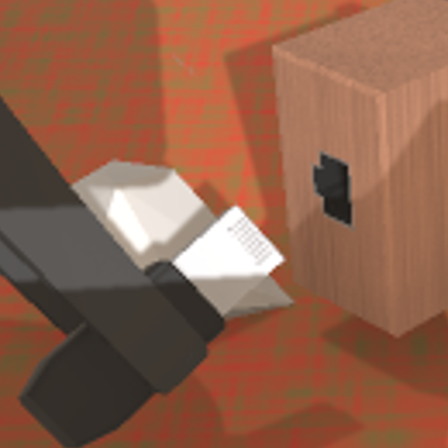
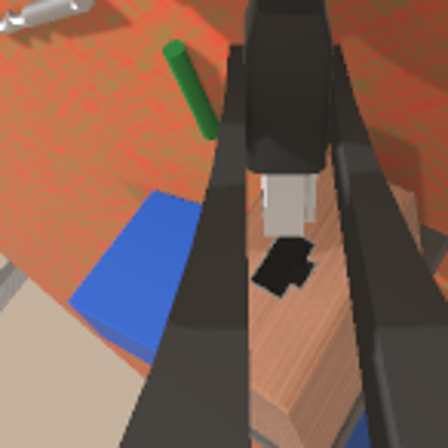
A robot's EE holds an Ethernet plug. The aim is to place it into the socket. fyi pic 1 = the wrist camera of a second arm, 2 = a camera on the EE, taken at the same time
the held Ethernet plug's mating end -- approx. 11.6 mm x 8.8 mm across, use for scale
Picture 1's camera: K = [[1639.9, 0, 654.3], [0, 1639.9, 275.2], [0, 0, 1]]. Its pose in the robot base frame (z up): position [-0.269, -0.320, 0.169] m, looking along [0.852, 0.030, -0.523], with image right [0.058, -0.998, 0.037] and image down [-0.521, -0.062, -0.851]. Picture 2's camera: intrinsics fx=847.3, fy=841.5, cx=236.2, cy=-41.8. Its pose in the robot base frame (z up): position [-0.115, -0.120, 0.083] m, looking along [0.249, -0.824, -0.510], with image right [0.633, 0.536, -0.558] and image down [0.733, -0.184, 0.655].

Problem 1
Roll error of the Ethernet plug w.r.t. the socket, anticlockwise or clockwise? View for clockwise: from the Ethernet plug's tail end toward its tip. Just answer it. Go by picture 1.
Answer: Anticlockwise

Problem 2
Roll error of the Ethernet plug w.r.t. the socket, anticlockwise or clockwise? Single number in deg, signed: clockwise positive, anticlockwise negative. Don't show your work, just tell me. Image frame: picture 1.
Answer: -36

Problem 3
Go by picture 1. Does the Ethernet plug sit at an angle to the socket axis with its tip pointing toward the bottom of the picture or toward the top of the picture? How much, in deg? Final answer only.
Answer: 16° up

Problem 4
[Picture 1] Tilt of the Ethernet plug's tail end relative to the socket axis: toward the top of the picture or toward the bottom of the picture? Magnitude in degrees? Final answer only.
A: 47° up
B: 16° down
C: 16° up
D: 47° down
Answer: B

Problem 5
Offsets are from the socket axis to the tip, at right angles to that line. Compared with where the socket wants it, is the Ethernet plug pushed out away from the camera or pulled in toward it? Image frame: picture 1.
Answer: Pushed out

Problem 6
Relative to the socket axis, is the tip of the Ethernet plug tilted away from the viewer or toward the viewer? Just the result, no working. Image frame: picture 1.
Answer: Toward

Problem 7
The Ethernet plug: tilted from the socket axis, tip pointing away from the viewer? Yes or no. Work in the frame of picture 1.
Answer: No

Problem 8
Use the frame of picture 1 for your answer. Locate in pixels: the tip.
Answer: (254,234)

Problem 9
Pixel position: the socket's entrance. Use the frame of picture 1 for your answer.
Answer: (336,189)

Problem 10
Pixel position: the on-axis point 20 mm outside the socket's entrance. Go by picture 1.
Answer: (242,233)

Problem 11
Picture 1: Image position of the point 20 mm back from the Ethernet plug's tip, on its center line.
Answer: (165,315)

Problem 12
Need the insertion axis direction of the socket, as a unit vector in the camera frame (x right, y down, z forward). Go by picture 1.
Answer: [0.63, -0.39, 0.68]

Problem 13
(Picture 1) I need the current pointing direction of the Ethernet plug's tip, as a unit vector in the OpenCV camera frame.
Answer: [0.60, -0.66, 0.45]

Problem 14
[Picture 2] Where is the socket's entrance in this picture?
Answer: (282,262)

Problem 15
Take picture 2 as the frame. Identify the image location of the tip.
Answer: (281,213)

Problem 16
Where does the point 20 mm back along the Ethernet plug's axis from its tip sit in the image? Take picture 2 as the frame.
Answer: (284,122)

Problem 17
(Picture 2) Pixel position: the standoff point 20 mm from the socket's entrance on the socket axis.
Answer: (263,209)

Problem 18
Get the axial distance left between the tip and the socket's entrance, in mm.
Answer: 16

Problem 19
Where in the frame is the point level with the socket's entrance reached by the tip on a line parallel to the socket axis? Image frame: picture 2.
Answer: (296,256)

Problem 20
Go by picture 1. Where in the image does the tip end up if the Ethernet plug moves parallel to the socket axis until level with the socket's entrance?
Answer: (330,198)
